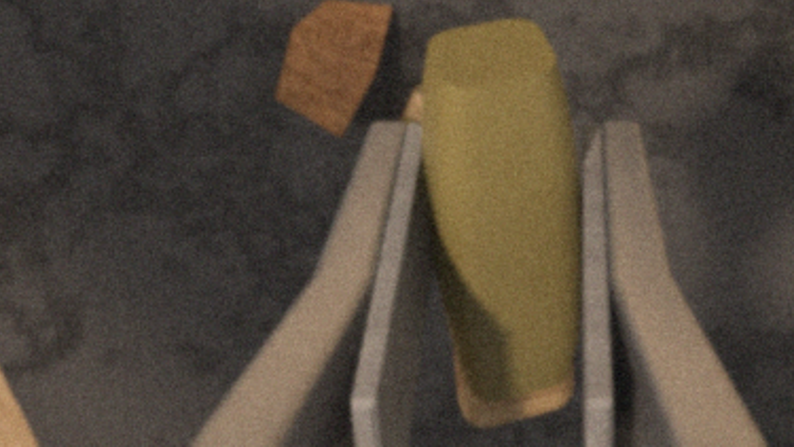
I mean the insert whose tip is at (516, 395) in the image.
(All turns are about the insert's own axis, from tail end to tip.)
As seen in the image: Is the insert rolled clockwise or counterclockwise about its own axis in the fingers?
counterclockwise
